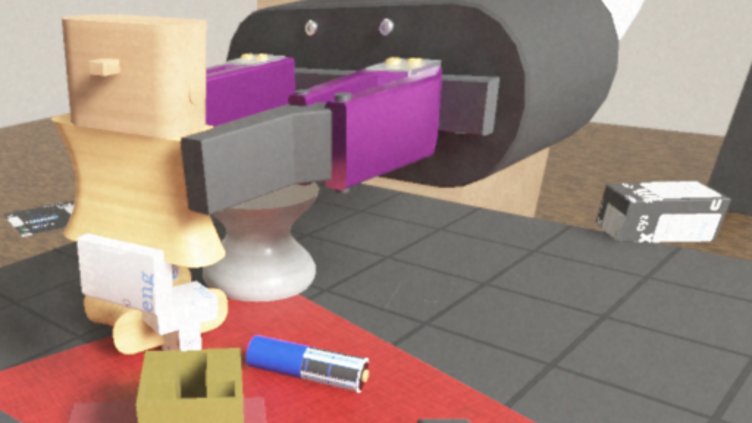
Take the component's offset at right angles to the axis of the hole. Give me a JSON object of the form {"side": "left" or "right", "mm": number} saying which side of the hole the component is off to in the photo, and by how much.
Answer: {"side": "left", "mm": 14}

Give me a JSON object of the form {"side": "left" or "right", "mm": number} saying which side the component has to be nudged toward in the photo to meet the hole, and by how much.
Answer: {"side": "right", "mm": 14}

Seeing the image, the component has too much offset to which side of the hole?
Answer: The left

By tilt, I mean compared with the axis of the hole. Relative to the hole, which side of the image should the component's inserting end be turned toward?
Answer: Right

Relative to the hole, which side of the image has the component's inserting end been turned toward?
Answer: Left

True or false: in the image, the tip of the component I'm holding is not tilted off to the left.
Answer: False

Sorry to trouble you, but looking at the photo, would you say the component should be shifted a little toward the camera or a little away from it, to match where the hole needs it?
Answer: toward

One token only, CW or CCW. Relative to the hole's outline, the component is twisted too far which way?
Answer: CW
